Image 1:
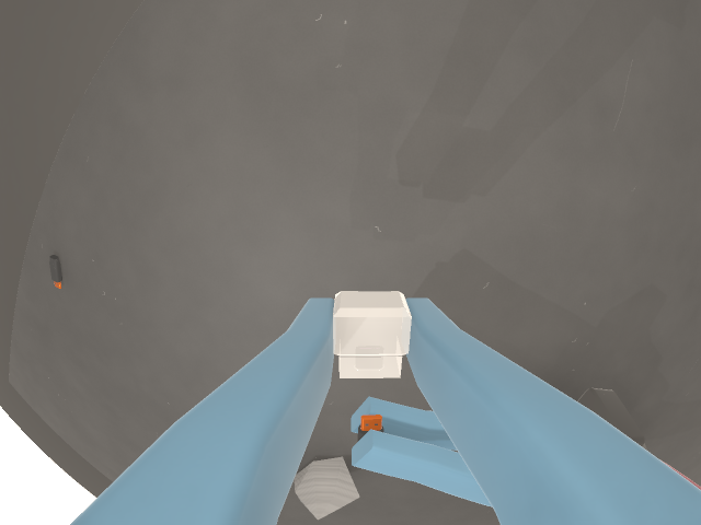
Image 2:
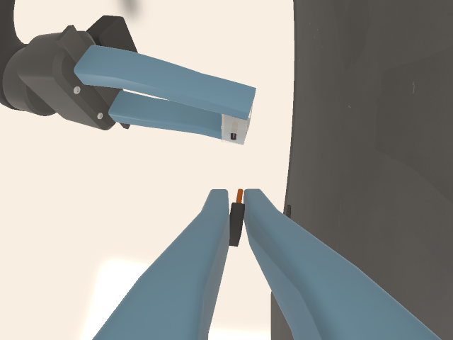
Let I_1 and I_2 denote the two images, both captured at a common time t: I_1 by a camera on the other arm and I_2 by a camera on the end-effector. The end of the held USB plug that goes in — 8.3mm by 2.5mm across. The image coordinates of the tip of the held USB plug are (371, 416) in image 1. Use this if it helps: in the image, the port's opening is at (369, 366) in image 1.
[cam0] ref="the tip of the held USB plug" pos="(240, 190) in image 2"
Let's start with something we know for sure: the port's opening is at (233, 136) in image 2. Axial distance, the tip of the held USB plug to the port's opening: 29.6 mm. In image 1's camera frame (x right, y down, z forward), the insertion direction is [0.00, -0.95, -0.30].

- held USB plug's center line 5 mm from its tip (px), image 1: (371, 425)
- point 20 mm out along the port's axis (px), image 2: (227, 171)
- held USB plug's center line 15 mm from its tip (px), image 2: (235, 220)
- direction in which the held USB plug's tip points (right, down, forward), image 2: [0.15, -0.94, 0.29]
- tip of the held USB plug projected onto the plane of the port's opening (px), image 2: (247, 136)
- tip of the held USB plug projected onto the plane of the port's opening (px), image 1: (374, 353)

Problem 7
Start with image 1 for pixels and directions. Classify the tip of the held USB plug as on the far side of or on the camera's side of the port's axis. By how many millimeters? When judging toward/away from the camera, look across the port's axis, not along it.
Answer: far side, 8 mm

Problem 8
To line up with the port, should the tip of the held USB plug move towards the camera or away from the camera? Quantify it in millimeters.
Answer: towards, 8 mm

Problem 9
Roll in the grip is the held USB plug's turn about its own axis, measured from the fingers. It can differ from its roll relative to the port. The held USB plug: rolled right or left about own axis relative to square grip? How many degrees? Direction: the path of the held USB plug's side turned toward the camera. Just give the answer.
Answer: 0°

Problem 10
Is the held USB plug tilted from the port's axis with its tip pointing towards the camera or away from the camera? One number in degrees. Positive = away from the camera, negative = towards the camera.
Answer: 0

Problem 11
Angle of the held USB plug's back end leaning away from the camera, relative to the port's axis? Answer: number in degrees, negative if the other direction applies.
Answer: 0
